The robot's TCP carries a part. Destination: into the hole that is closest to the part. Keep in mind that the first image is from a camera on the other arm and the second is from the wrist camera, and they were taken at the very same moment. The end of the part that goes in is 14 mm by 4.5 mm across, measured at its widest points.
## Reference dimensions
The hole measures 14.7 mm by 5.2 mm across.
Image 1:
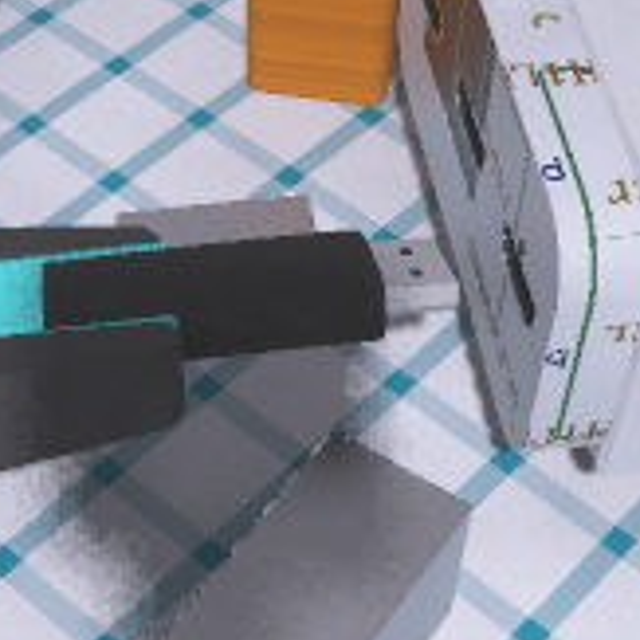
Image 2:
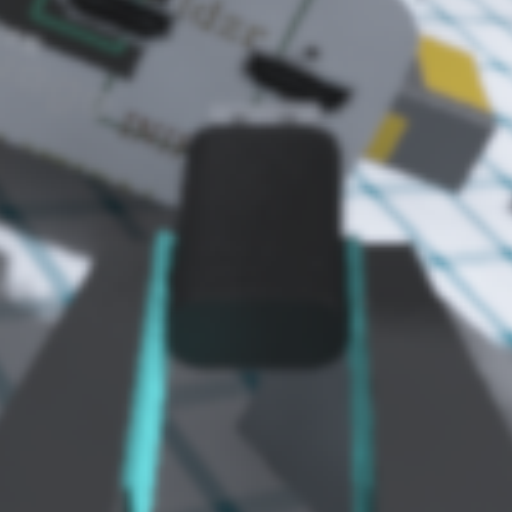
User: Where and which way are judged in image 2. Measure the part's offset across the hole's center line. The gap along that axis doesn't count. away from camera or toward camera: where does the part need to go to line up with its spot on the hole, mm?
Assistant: toward camera, 0.9 mm
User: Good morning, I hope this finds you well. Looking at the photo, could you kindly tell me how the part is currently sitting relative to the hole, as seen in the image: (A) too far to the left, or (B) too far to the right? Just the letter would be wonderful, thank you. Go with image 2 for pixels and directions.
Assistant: A
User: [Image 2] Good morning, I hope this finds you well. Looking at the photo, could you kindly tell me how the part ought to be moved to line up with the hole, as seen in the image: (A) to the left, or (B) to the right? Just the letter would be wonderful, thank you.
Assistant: B
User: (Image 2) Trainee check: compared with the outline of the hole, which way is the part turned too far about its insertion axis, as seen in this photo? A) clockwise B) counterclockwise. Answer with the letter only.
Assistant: B
